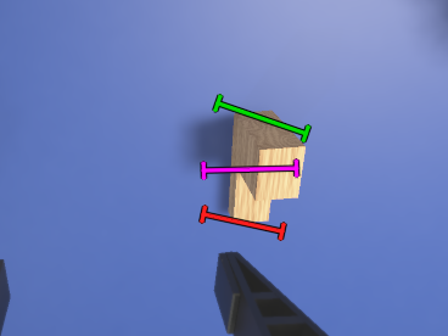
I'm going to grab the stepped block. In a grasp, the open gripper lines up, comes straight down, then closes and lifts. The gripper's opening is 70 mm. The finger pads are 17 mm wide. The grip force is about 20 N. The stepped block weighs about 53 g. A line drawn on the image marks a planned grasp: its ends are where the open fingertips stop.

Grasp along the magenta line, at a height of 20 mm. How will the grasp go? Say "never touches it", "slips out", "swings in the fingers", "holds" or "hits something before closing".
holds
